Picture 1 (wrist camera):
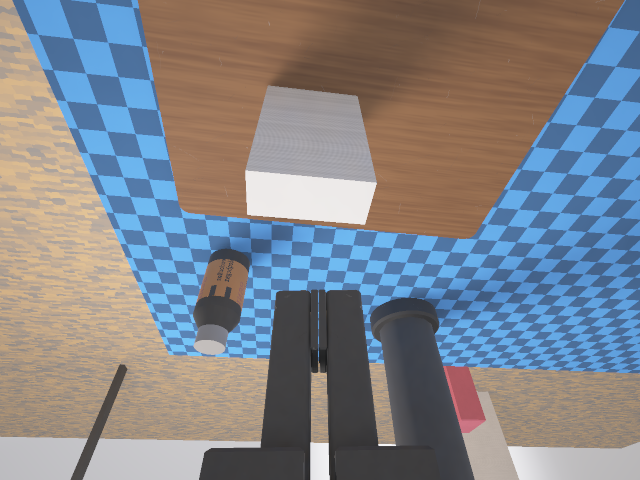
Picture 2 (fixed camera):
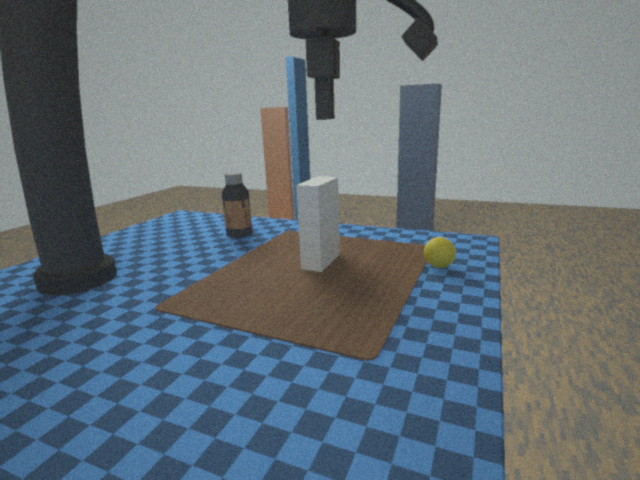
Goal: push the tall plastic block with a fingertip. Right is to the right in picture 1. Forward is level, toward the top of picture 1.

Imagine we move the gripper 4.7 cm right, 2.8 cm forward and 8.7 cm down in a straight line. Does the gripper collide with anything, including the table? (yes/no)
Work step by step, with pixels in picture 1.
Path of the gripper's tip: (318, 303) to (417, 113)
Height above the table: 18.5 cm to 9.8 cm
Nothing is in the way.
Answer: no
